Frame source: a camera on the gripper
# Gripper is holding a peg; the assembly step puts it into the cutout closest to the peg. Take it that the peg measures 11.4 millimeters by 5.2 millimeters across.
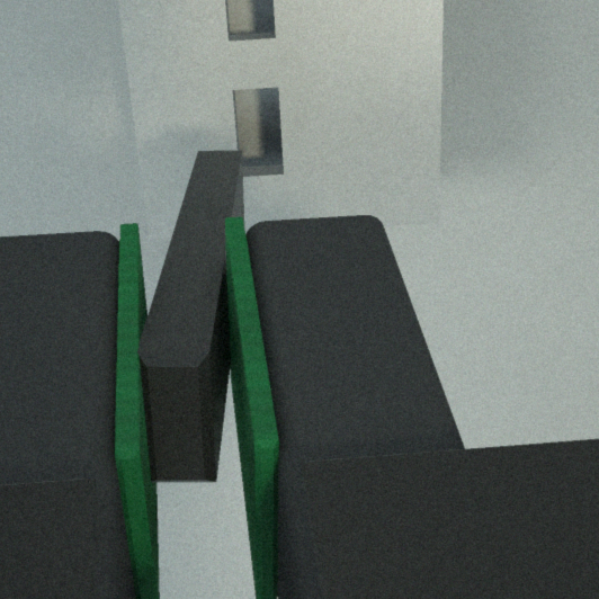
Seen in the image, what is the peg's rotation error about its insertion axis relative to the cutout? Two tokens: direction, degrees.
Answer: clockwise 3
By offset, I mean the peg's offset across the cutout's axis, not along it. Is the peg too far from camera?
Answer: Yes
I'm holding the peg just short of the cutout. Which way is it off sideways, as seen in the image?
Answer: Left.
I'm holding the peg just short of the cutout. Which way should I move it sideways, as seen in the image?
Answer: Right.
